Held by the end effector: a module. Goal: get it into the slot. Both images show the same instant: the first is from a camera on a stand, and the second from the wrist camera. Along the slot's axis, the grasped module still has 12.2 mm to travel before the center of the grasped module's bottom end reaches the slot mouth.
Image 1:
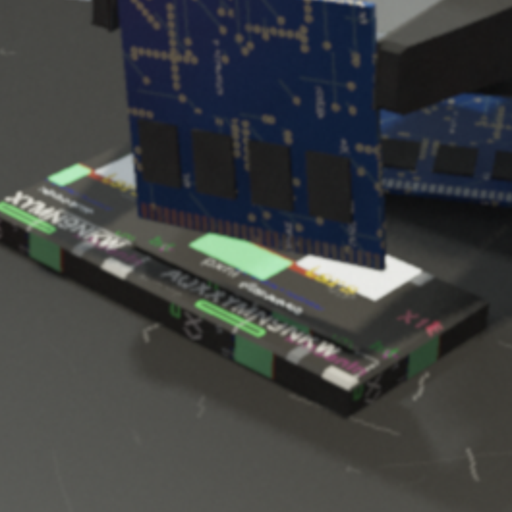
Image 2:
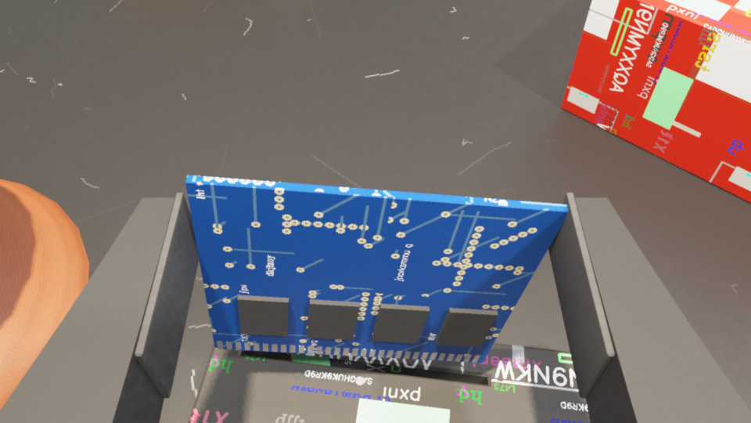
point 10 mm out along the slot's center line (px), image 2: [361, 345]
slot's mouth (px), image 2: [362, 364]
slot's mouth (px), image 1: [238, 295]
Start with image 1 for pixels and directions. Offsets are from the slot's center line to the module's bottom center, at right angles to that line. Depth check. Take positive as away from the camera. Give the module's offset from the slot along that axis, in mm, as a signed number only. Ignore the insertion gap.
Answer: +1
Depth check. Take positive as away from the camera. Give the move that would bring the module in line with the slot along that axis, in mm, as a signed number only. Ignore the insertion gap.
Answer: -1
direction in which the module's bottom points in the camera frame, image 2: [-0.12, 0.62, 0.78]
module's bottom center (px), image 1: [257, 243]
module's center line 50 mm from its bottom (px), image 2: [377, 220]
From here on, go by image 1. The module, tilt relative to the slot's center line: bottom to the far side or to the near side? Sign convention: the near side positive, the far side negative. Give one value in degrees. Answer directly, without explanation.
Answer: 4
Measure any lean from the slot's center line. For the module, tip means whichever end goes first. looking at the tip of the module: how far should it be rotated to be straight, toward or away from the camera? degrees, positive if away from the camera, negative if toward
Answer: +4°
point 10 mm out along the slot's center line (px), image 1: [240, 254]
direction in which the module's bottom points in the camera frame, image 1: [0.09, 0.92, 0.38]
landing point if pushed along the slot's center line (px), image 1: [255, 292]
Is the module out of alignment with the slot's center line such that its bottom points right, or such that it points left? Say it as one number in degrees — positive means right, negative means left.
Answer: 6
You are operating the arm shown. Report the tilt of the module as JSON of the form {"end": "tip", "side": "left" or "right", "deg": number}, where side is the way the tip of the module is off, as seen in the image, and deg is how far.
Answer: {"end": "tip", "side": "right", "deg": 6}
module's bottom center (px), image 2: [351, 353]
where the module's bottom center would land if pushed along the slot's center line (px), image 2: [353, 376]
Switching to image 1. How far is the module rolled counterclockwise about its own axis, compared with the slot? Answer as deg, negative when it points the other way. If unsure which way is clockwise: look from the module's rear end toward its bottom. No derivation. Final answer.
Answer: 8
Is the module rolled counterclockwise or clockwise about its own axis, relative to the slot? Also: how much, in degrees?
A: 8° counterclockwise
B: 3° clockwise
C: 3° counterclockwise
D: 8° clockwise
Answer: A
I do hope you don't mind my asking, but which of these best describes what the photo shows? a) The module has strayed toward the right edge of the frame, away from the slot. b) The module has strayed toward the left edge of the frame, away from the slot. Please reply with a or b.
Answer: a
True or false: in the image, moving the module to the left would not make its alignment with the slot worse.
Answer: True
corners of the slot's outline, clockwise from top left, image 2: [244, 346], [486, 375], [486, 383], [242, 354]
